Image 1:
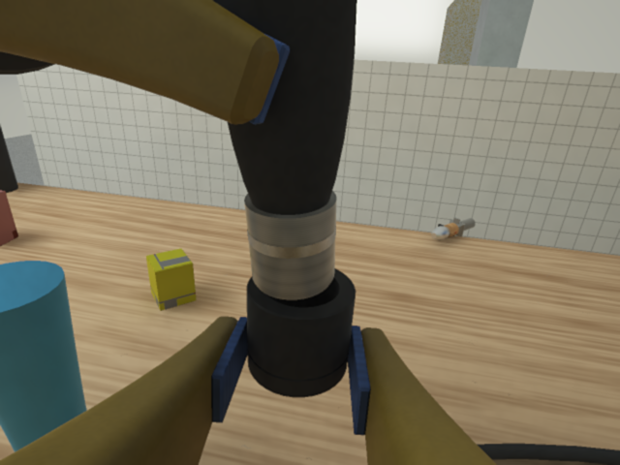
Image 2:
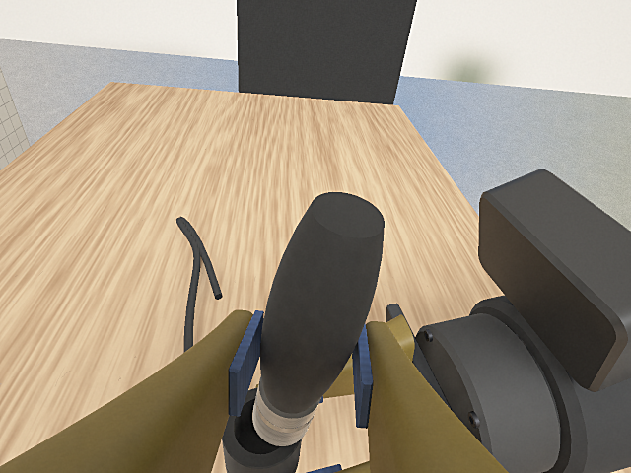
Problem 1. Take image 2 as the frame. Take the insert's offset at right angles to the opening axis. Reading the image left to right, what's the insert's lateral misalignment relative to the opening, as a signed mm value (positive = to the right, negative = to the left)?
+6.1 mm

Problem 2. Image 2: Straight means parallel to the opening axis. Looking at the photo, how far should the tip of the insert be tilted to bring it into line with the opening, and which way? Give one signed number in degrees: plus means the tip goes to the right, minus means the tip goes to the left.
7°

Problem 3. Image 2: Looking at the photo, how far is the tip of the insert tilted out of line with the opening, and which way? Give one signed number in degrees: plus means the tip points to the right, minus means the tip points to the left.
-7°

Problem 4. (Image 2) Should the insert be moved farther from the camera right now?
Yes

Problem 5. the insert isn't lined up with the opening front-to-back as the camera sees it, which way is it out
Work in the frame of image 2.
forward, toward the camera

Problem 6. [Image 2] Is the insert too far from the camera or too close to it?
Too close to the camera, by 0.8 mm.

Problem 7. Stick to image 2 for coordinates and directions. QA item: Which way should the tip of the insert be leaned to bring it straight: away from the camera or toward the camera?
The tip should be leaned 2° toward the camera.
